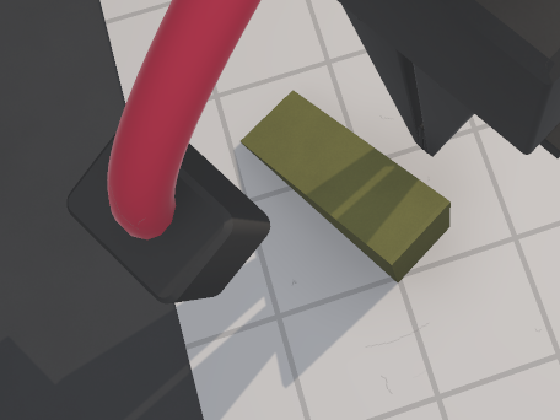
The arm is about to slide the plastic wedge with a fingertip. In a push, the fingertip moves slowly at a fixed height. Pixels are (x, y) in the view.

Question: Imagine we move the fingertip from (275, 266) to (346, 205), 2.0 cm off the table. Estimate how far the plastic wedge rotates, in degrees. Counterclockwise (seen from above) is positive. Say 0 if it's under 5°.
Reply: 0
